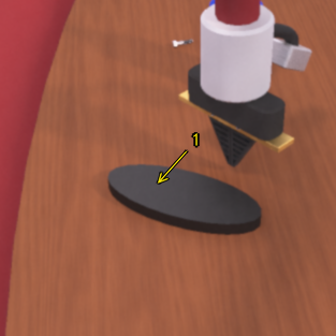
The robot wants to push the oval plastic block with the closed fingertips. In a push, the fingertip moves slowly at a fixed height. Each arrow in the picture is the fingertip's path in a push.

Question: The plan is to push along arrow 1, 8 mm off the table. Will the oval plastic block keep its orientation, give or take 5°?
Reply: No
